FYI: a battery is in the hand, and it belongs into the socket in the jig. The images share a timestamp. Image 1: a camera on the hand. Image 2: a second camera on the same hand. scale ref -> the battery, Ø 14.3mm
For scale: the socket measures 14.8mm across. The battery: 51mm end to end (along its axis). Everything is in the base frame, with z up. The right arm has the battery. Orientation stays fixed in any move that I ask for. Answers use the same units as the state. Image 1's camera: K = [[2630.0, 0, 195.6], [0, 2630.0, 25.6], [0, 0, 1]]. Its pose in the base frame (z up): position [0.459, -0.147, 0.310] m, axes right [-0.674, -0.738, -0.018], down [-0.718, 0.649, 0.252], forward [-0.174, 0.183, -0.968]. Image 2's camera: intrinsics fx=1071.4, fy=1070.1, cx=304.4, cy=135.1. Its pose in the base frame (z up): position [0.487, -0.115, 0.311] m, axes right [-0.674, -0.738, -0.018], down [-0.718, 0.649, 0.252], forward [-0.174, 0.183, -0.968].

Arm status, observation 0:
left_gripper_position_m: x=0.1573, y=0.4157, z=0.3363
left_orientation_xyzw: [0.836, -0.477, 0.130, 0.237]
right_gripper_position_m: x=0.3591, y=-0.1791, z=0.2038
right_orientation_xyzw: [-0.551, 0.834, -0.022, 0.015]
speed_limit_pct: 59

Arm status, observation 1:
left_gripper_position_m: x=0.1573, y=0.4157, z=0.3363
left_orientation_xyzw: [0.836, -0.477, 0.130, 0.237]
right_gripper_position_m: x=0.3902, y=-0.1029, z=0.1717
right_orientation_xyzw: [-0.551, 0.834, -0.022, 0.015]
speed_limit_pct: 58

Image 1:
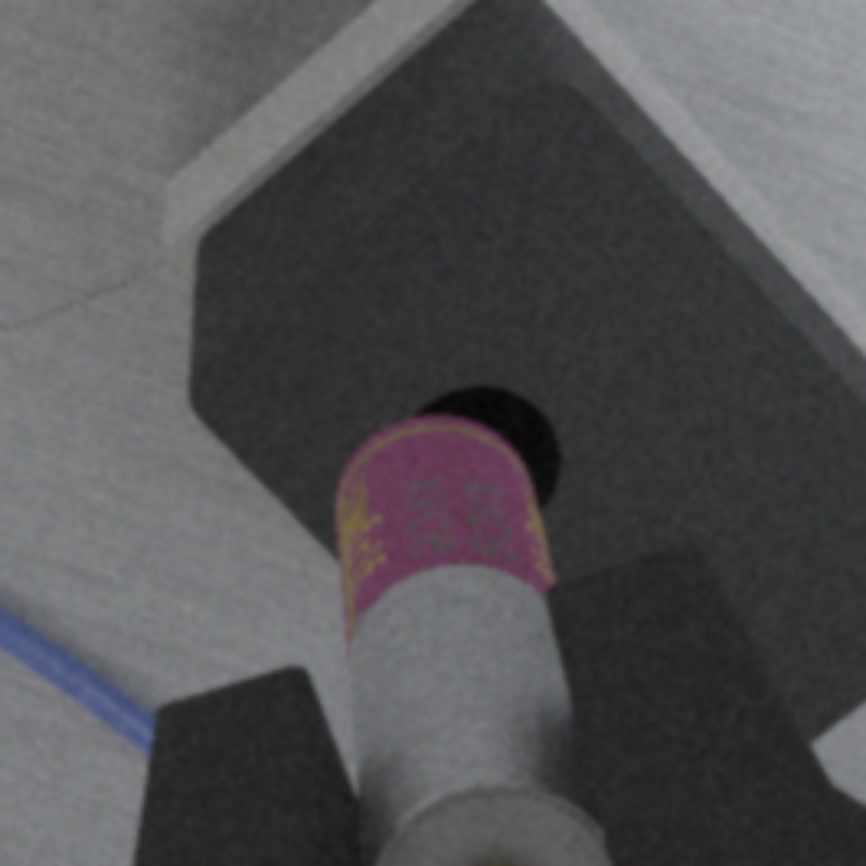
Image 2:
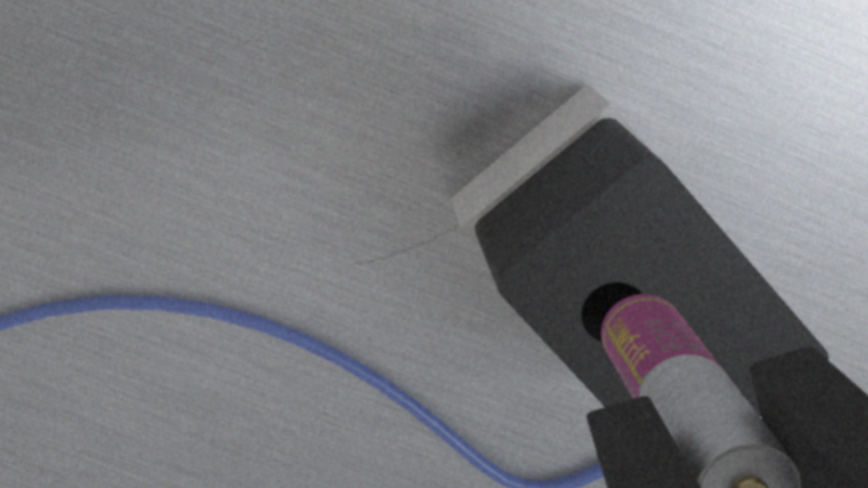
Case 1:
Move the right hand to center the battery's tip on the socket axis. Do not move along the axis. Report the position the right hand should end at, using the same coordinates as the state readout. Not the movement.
x=0.3743, y=-0.0981, z=0.1717

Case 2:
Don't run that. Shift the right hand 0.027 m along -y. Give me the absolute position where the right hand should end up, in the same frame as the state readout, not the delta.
x=0.3902, y=-0.1299, z=0.1717
